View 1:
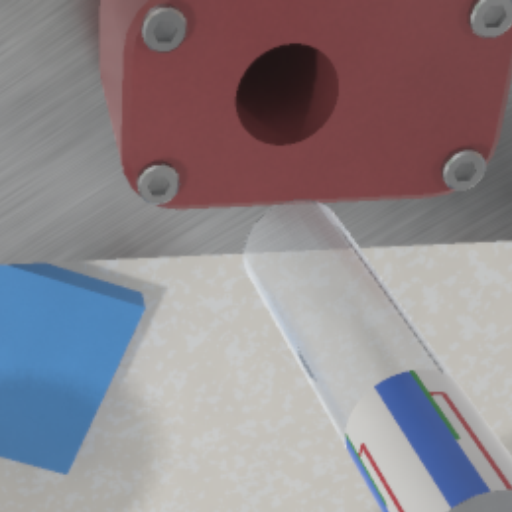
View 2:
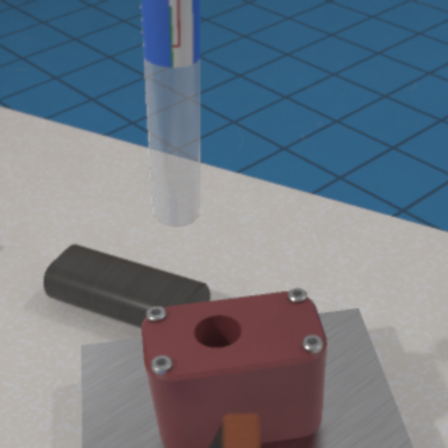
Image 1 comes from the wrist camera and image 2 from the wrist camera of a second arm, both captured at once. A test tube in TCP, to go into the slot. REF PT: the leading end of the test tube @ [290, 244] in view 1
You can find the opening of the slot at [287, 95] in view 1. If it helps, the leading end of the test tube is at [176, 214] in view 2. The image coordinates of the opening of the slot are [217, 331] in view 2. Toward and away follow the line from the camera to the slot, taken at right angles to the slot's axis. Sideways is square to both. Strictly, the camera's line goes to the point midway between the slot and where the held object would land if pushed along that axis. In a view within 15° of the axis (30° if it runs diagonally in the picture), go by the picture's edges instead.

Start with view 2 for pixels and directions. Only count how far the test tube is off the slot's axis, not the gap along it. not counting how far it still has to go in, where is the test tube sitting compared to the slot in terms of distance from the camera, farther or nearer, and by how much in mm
nearer, 1.3 mm
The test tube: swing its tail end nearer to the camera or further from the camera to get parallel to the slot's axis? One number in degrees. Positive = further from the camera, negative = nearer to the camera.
-1
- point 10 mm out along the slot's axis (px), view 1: [300, 122]
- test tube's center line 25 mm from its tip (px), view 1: [356, 346]
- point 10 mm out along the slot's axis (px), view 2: [215, 307]
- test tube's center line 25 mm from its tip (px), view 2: [173, 123]
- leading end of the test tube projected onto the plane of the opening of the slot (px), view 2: [192, 336]
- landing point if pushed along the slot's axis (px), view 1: [231, 104]
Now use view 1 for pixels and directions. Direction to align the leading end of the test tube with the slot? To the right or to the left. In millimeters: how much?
7.6 mm right
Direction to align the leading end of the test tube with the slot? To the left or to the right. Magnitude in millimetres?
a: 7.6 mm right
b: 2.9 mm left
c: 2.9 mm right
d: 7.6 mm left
a
